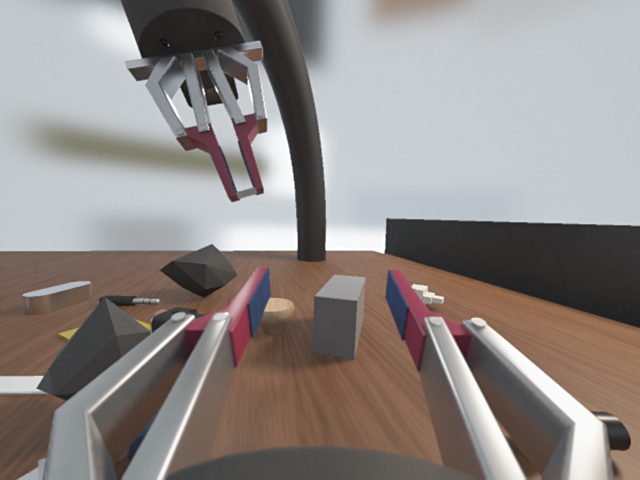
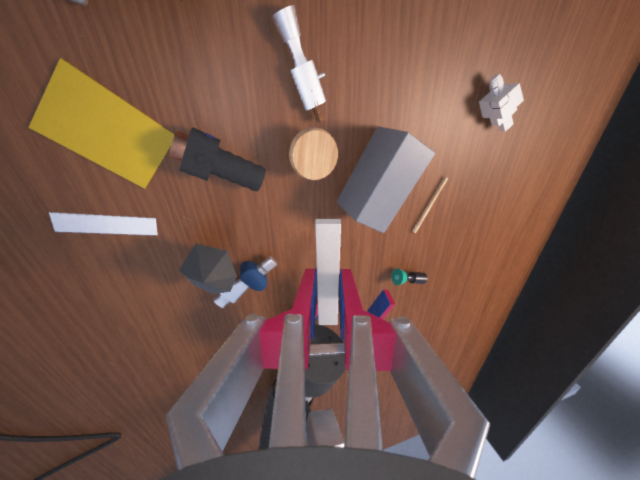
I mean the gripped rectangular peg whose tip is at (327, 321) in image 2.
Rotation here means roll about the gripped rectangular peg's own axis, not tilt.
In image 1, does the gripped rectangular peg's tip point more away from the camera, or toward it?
Toward
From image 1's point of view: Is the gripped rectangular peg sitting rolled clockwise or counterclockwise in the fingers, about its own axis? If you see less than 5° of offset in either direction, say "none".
none
